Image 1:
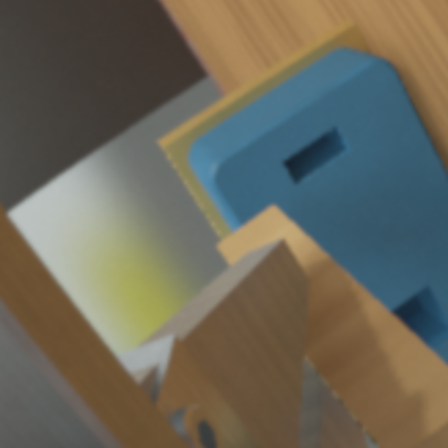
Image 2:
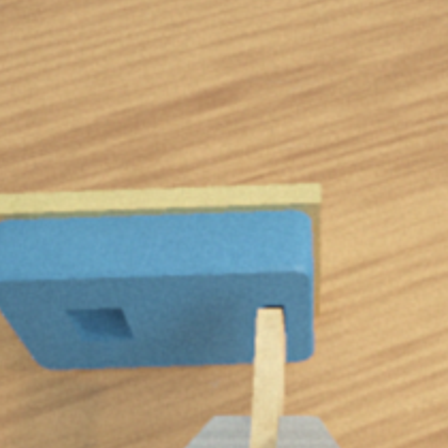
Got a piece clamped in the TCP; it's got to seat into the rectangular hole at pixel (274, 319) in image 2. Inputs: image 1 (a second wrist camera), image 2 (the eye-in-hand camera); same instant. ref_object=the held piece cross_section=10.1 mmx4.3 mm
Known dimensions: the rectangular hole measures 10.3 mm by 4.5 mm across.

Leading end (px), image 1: [252, 236]
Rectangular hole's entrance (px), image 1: [316, 155]
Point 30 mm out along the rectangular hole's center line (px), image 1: [394, 205]
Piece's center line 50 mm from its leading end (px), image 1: [404, 399]
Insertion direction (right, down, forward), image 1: [-0.37, -0.35, 0.86]
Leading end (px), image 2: [272, 325]
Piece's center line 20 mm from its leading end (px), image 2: [267, 419]
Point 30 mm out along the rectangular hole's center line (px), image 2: [275, 443]
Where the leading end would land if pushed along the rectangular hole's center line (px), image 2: [271, 270]
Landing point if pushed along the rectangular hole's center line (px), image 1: [229, 211]
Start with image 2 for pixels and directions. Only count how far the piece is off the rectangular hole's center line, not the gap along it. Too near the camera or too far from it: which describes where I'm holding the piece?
Too near the camera.
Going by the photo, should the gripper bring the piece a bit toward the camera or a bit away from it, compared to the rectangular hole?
A bit away from the camera, 17 mm.
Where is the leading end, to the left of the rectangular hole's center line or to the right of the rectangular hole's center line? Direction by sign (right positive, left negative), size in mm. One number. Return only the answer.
0
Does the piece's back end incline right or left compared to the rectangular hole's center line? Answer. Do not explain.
Left
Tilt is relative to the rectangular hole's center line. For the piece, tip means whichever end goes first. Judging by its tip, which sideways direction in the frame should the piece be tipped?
Left
